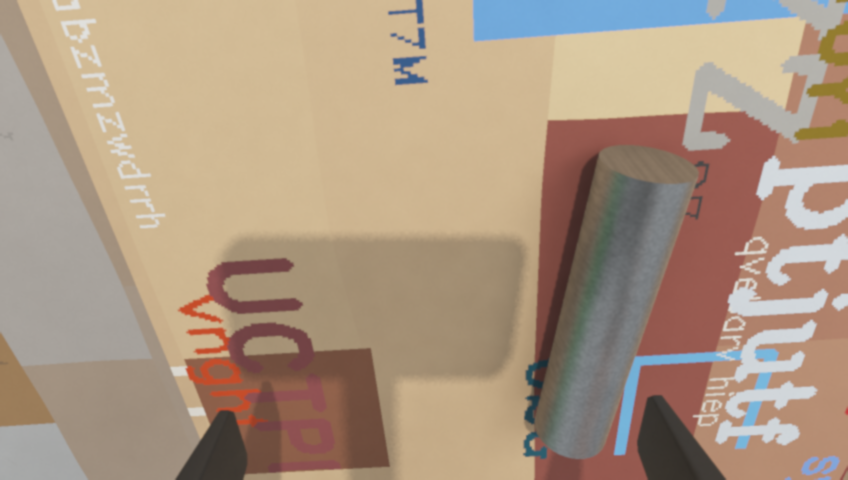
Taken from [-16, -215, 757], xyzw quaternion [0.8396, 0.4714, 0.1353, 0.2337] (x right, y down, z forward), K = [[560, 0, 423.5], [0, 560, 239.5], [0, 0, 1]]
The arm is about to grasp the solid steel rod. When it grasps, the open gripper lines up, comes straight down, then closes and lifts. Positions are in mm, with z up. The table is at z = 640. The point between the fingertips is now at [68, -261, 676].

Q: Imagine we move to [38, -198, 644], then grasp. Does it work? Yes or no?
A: No

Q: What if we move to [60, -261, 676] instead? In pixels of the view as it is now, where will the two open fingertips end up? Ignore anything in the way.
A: [215, 412] and [628, 397]
